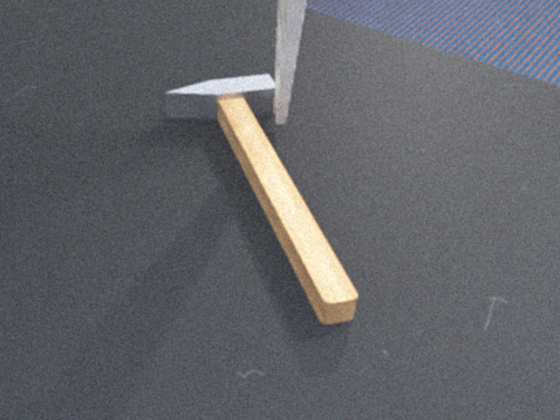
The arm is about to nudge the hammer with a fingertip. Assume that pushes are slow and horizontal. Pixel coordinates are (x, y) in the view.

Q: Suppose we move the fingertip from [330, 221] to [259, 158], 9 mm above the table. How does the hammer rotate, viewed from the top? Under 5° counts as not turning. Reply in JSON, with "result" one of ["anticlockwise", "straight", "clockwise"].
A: {"result": "clockwise"}
